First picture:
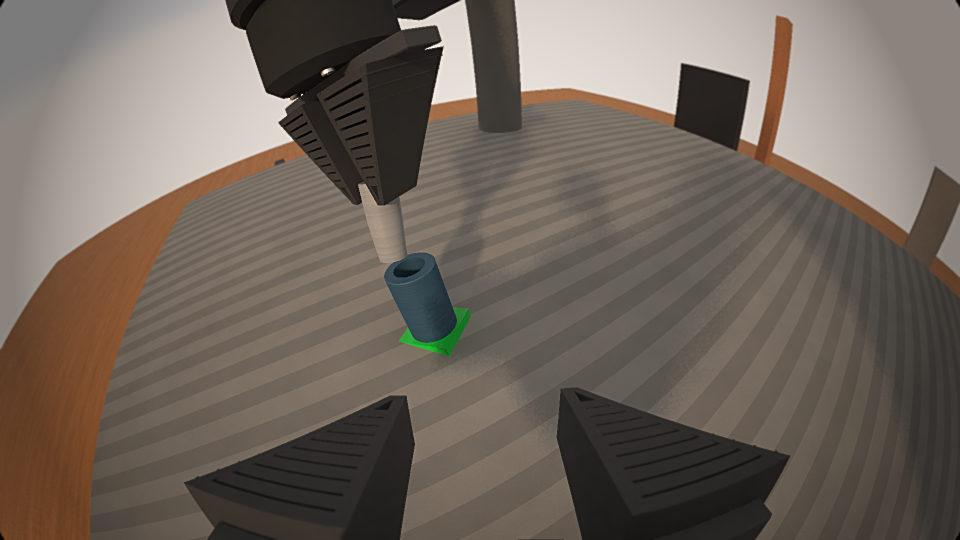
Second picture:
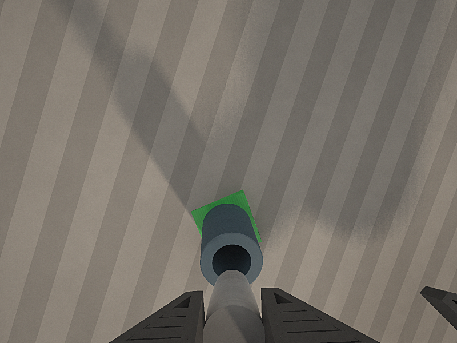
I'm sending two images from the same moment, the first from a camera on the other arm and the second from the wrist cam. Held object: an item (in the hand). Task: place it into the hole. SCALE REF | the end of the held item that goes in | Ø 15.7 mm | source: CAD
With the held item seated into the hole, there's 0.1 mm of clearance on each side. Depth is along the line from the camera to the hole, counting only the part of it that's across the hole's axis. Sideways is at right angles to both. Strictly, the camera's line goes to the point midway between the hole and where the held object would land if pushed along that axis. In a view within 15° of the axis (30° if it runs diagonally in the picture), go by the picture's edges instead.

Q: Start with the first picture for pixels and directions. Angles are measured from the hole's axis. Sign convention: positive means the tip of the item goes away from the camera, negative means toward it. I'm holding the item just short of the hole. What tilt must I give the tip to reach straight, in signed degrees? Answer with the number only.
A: 8.1
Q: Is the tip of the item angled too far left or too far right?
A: Too far left
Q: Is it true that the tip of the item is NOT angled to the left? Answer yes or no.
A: no
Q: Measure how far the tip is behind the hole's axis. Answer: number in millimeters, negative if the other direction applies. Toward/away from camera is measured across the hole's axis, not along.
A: -1.9
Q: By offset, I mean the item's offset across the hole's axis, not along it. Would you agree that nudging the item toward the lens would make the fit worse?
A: Yes
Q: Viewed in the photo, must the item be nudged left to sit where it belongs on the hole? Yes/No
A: No
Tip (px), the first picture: x=393, y=257
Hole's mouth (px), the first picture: x=409, y=267
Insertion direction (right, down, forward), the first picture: [0.23, 0.80, 0.55]
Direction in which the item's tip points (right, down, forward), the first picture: [0.13, 0.91, 0.39]
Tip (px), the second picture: x=232, y=286
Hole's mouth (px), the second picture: x=231, y=262
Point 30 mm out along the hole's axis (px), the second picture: x=238, y=311
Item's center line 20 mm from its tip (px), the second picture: x=233, y=310
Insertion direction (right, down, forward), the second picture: [-0.06, -0.21, 0.98]
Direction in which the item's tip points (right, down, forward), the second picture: [0.00, 0.00, 1.00]
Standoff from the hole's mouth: 8.8 mm
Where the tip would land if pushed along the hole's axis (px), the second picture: x=230, y=274
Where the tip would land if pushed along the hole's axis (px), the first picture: x=400, y=273
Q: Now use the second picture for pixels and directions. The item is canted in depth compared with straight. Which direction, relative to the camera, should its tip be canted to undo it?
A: Toward the camera
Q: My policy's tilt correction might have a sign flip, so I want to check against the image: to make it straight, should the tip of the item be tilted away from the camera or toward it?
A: The tip should be tilted toward the camera.
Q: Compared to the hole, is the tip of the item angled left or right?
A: Right.
